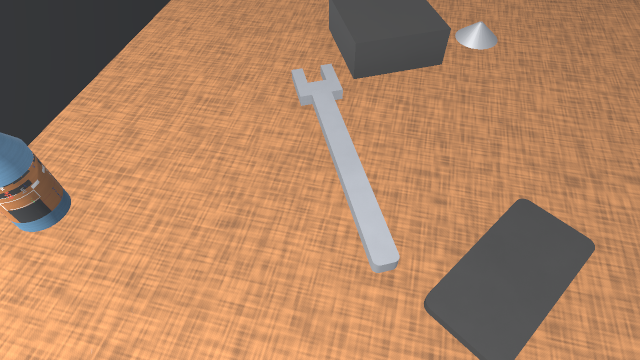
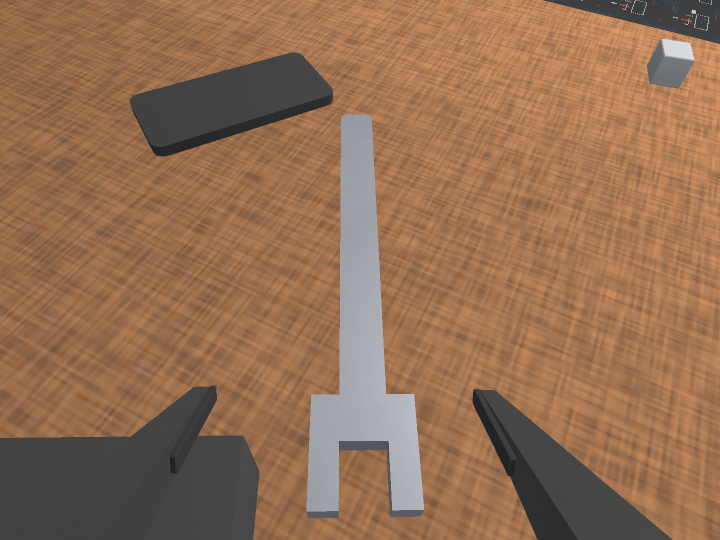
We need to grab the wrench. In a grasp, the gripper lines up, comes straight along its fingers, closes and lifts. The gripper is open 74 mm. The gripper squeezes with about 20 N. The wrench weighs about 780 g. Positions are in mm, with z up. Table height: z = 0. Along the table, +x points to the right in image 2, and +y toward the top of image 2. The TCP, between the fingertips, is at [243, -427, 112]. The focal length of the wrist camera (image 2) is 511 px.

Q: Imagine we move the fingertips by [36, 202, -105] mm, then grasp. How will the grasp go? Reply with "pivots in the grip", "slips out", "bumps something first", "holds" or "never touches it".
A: bumps something first

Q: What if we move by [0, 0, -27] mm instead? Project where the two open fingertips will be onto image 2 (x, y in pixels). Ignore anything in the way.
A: [232, 426] and [455, 428]

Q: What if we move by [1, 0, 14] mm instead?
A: [210, 370] and [485, 374]
